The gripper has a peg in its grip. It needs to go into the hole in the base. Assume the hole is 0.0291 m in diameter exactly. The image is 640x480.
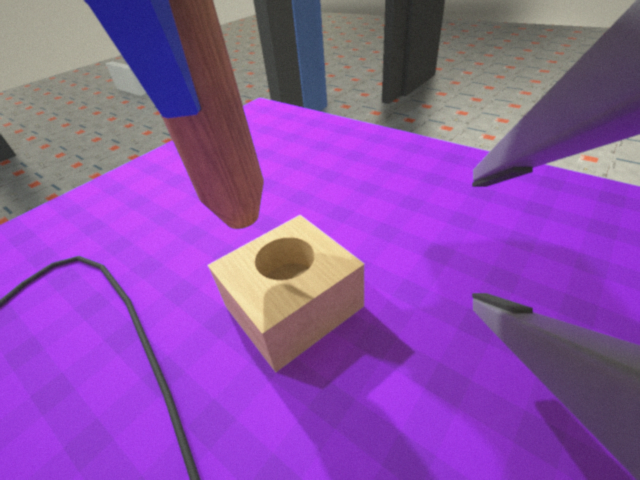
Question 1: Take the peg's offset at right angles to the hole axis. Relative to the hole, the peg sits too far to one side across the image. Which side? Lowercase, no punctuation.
left
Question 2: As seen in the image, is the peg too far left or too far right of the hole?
Too far left
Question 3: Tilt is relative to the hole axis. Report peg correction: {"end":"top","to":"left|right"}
{"end":"top","to":"right"}
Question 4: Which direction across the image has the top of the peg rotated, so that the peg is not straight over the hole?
Left
